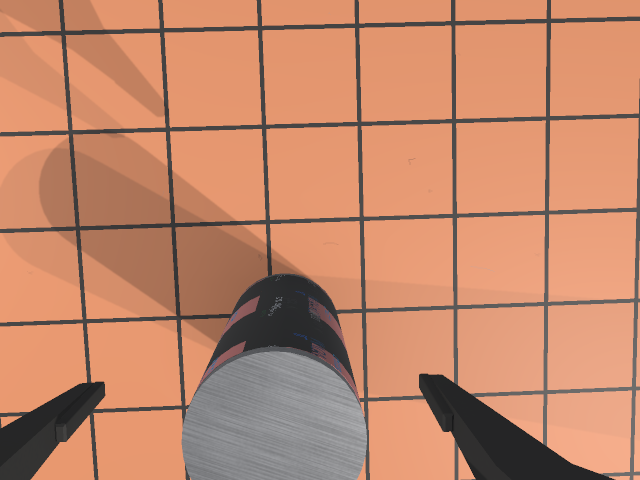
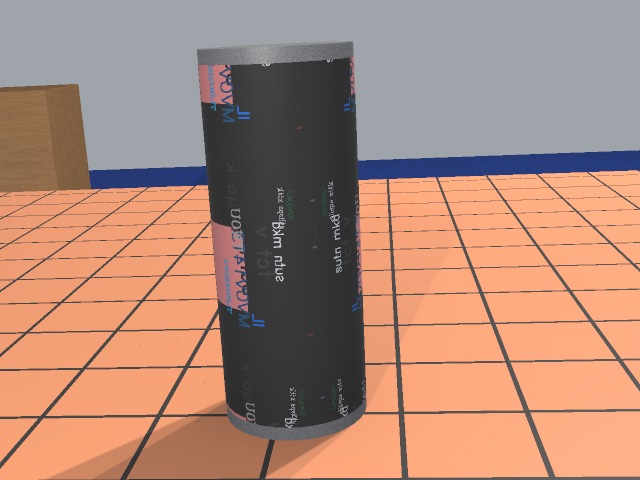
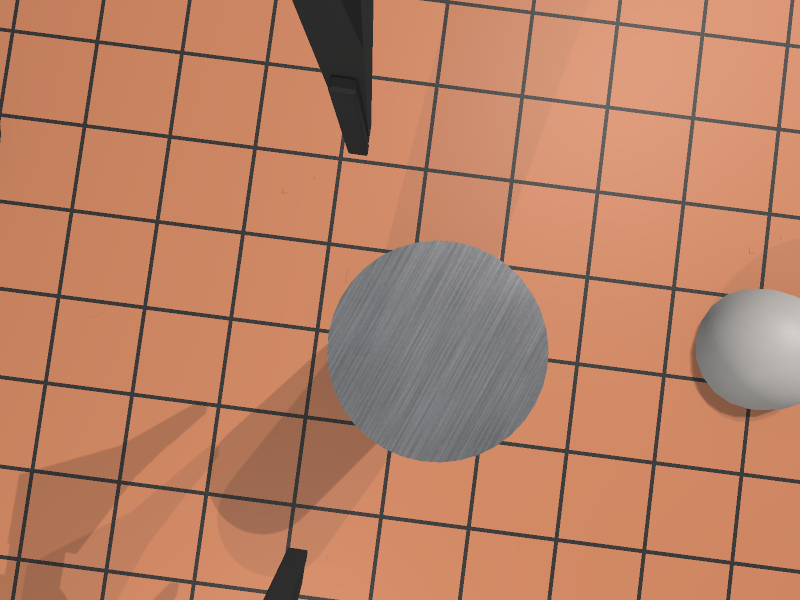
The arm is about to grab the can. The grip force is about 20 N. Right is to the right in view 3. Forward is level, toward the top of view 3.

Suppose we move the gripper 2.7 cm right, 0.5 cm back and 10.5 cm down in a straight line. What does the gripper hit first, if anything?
Nothing
